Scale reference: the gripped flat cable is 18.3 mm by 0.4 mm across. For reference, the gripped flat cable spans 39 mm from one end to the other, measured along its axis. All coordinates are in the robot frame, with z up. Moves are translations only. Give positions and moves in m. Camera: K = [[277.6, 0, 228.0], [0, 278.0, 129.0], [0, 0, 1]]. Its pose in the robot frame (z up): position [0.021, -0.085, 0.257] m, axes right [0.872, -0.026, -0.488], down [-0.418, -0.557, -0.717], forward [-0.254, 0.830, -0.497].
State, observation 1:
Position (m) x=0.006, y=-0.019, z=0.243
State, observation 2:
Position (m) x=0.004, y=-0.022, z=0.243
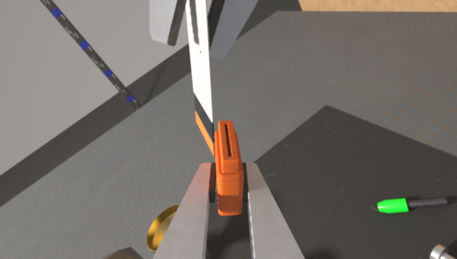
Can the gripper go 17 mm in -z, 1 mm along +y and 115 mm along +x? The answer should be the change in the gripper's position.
x=0.115, y=0.001, z=-0.017

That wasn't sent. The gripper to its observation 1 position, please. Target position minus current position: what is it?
x=0.002, y=0.003, z=0.000
